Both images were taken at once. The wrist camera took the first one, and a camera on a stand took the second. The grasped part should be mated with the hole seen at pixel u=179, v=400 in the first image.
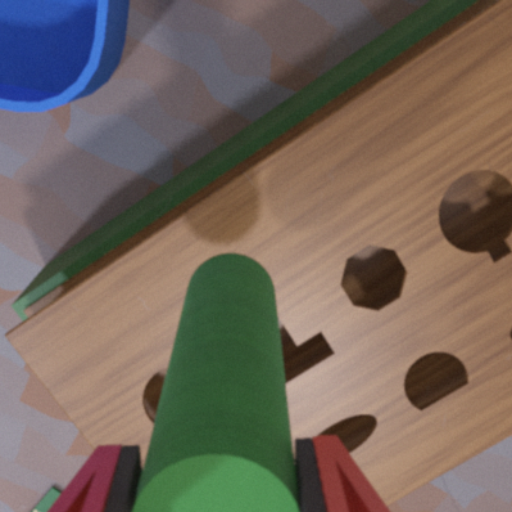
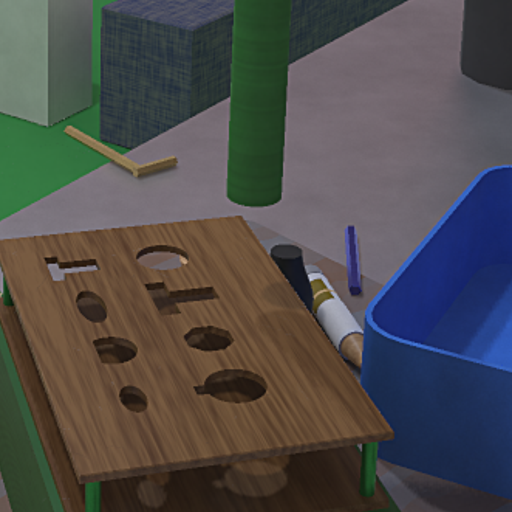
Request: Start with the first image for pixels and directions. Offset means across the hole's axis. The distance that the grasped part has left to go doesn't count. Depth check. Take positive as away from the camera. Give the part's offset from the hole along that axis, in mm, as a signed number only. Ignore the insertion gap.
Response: -39.9
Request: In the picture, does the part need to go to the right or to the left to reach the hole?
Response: It needs to go to the left.
